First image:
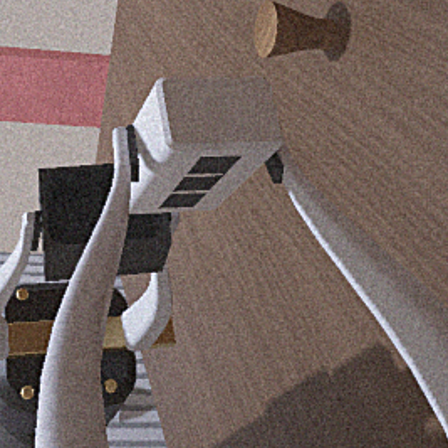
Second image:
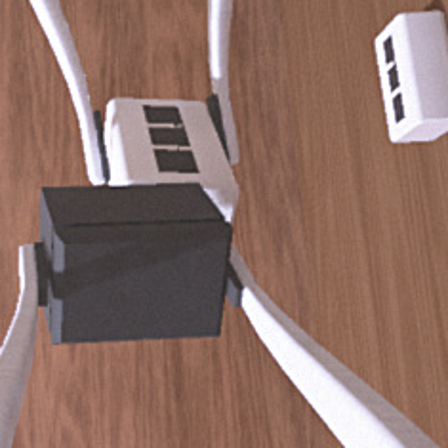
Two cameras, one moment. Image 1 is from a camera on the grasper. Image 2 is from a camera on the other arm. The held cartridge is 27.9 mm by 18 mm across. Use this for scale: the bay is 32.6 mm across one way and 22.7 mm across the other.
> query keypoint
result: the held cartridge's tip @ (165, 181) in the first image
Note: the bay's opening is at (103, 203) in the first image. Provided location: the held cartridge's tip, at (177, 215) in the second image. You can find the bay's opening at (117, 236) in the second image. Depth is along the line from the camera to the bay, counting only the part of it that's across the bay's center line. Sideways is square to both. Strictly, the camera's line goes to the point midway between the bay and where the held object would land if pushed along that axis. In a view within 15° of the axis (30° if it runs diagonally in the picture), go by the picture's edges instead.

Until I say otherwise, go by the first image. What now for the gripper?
Tilt the held cartridge's rear end 9° to the left and 6° further from the camera, pivoting on its leading end. Shift the held cartridge 16 mm to the left and 6 mm nearer to the camera. Then slide it straight in.
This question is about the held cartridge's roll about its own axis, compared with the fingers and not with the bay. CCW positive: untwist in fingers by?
-6°
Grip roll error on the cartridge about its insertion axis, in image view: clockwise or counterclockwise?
counterclockwise
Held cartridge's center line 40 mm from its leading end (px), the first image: (212, 120)
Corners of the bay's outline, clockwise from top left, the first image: (43, 172), (153, 164), (166, 236), (49, 246)
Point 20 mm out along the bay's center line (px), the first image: (107, 169)
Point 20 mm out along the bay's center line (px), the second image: (99, 199)
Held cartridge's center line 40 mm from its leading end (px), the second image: (156, 135)
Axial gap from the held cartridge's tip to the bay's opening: 10 mm
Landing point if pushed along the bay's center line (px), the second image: (189, 234)
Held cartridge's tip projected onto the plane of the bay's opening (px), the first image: (161, 198)
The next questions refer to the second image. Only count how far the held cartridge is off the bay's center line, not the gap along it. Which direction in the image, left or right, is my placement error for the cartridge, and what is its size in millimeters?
Right, 15 mm
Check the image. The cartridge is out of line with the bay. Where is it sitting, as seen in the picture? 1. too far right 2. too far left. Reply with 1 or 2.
1
